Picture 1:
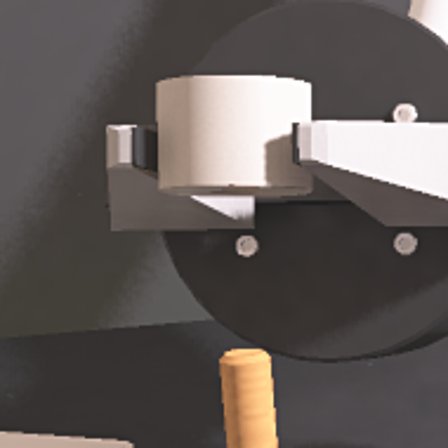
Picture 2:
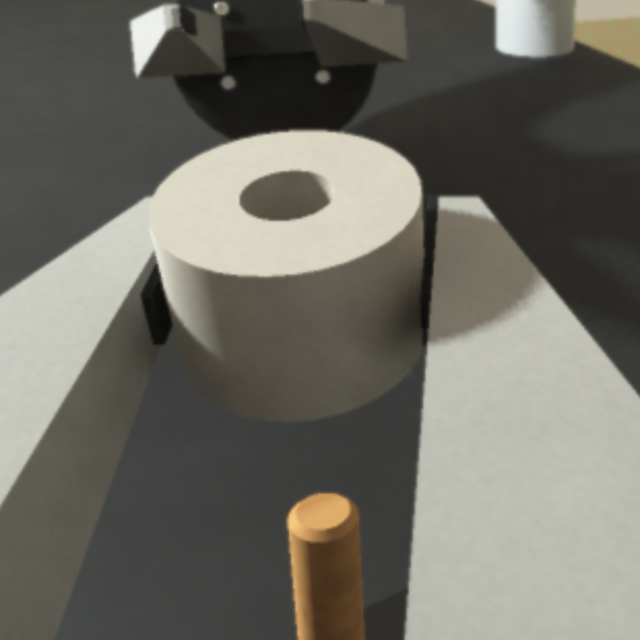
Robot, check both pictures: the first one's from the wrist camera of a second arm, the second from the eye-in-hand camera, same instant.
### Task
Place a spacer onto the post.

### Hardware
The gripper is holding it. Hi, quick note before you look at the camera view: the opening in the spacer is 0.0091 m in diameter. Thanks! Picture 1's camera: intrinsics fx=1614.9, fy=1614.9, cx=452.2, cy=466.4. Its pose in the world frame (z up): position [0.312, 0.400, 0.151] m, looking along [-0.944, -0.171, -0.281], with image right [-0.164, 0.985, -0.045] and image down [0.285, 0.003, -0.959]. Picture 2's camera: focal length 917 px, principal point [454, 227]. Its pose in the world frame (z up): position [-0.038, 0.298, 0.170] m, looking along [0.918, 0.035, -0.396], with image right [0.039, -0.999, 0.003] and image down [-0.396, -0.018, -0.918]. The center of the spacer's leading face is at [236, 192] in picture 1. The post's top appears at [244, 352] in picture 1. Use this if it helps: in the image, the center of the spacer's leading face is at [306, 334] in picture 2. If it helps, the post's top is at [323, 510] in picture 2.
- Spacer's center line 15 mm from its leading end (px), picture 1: [234, 102]
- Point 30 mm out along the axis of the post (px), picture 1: [229, 176]
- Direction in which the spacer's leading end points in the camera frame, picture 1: [0.01, 1.00, 0.10]
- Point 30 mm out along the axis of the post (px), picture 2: [308, 292]
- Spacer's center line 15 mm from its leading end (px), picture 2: [290, 217]
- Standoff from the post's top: 27.0 mm
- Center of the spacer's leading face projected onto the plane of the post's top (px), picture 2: [319, 532]
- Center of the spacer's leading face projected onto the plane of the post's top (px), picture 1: [249, 347]
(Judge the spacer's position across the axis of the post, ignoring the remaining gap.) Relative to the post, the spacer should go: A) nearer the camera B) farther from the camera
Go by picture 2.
B
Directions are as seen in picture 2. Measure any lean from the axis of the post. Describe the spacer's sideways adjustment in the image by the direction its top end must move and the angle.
Right, 3°
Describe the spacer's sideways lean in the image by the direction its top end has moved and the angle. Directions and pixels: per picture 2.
Left, 3°
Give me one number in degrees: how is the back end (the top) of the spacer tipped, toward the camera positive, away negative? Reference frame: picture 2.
+11°
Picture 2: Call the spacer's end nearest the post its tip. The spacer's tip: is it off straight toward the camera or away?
Away, by 11°.
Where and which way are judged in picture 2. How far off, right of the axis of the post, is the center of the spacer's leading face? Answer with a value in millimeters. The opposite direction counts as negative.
-0.6
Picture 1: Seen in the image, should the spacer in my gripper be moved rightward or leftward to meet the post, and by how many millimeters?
Leftward, 0.9 mm
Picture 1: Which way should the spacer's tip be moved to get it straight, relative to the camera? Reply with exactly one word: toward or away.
away
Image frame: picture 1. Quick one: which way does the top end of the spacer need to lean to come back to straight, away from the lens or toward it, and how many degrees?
Toward the lens, 10°
